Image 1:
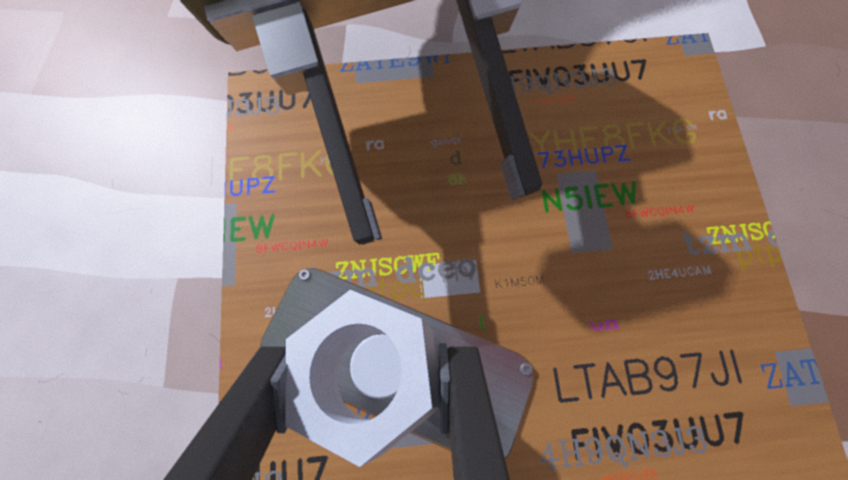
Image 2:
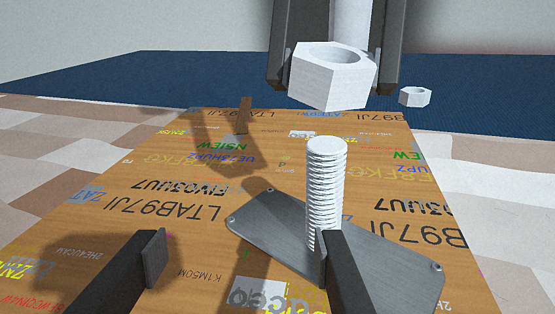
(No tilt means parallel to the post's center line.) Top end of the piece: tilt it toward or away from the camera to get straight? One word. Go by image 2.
away
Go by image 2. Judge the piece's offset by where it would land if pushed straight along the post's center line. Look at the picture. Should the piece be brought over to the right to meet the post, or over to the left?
right
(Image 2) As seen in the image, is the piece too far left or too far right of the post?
Too far left
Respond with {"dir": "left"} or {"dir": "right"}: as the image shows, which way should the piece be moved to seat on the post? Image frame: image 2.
{"dir": "right"}
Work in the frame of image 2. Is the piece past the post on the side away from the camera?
Yes
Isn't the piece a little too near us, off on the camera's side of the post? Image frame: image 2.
No
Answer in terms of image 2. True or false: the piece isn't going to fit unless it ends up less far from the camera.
True
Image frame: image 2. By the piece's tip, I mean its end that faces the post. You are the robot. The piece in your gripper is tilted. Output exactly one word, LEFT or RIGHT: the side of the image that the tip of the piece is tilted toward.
LEFT
